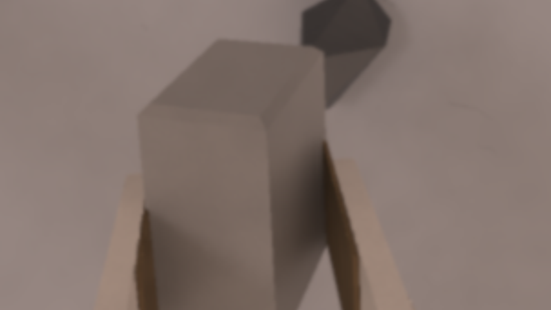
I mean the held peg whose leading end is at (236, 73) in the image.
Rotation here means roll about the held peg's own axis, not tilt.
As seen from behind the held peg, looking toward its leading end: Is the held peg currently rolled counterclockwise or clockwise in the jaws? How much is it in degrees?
counterclockwise, 23 degrees
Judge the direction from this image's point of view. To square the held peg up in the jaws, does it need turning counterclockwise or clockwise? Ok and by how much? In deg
counterclockwise, 23 degrees
